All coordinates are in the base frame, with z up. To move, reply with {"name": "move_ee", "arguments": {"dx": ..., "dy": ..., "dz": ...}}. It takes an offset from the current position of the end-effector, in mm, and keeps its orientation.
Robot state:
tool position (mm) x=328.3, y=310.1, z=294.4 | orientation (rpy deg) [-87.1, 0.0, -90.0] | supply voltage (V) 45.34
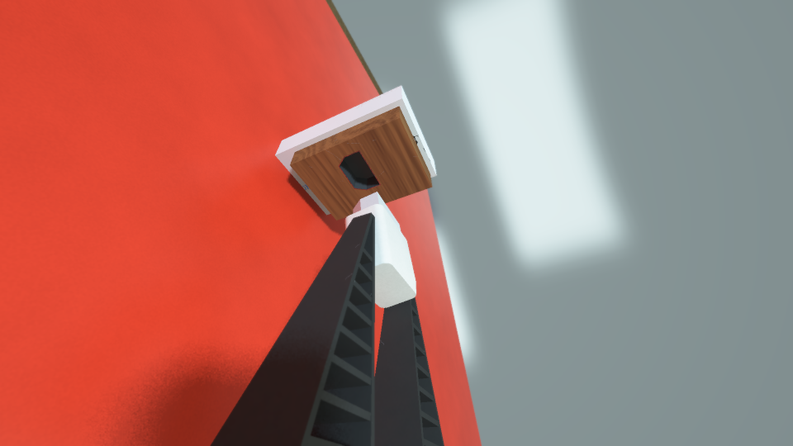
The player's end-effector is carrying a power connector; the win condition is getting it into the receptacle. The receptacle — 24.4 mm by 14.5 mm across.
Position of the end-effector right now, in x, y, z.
x=328.3, y=310.1, z=294.4
